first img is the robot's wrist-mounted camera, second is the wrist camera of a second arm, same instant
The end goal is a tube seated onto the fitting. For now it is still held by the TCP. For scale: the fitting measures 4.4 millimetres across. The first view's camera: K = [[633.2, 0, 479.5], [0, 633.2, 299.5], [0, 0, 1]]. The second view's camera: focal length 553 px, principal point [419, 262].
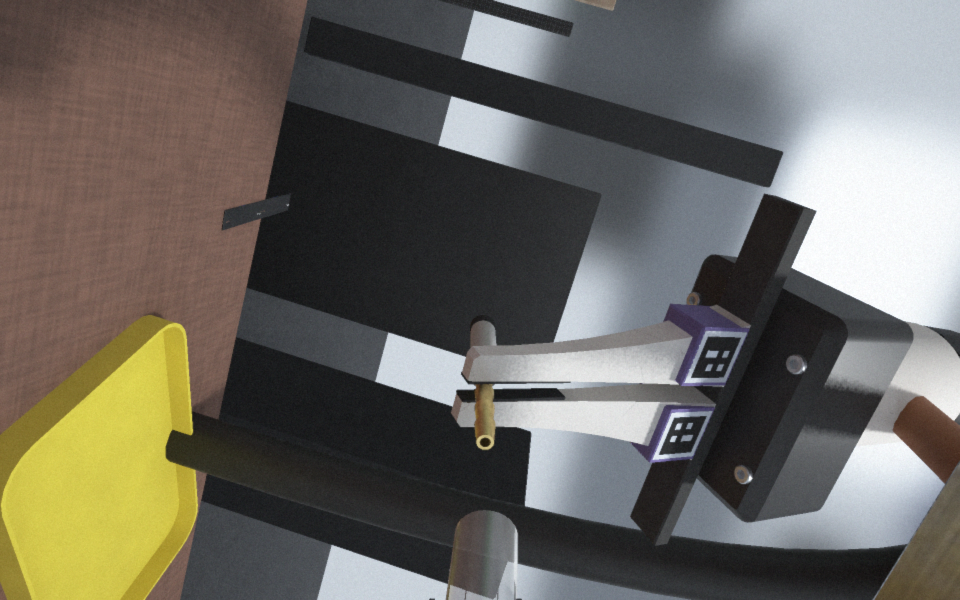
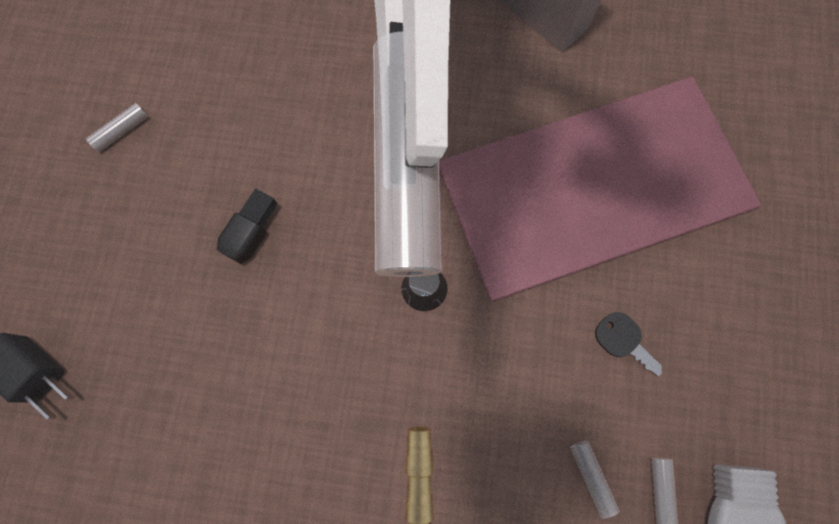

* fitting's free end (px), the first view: [485, 442]
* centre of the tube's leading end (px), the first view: [486, 534]
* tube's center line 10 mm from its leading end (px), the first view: [482, 582]
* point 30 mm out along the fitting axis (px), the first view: [487, 557]
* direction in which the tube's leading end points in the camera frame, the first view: [0.06, -0.37, 0.93]
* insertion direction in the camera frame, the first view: [0.00, -0.36, 0.93]
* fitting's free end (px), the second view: [419, 429]
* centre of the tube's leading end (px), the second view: [408, 273]
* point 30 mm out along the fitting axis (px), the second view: [419, 229]
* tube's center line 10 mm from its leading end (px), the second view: [407, 208]
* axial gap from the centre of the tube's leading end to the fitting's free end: 23.3 mm
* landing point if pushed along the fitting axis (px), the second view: [408, 429]
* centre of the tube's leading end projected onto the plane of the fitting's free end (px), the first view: [484, 449]
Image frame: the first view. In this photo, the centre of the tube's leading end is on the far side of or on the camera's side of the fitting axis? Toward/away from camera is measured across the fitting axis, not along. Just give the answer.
far side
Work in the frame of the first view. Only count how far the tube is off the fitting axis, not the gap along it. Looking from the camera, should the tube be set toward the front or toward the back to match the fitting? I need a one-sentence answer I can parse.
It should be set toward the front.
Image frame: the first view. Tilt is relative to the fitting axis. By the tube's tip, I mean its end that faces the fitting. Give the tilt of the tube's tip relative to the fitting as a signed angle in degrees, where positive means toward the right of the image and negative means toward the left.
+4°
